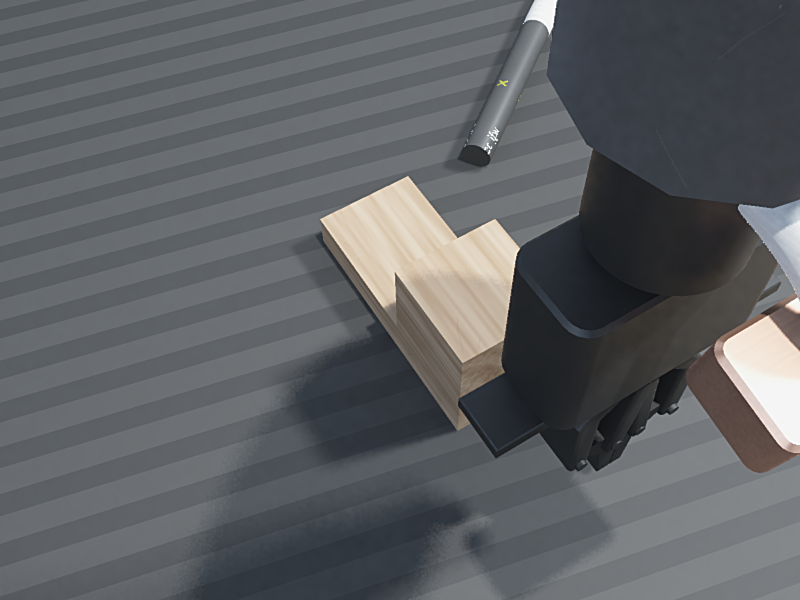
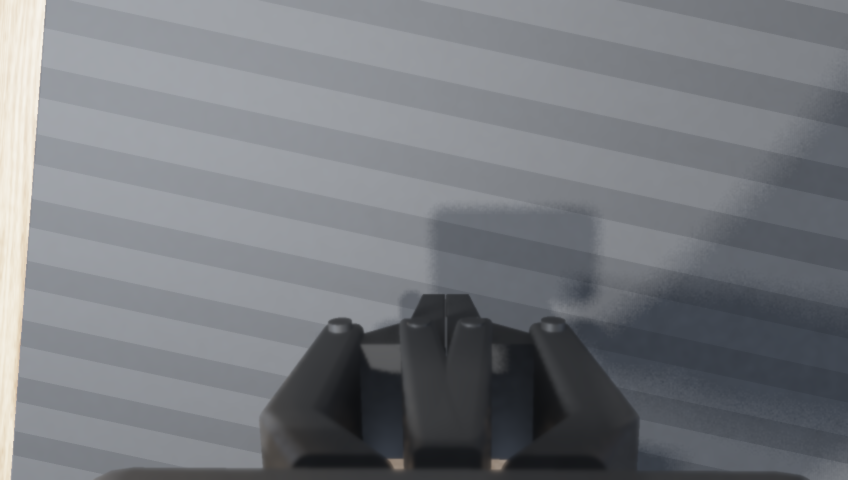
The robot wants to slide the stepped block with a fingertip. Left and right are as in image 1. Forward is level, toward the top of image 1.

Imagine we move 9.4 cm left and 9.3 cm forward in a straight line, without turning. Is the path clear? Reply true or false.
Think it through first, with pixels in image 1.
Path of the gripper's tip: (589, 440) to (349, 243)
Height above the table: 5.4 cm to 5.3 cm
After 4.0 cm, a finger hits the stepped block at (495, 353).
Answer: false
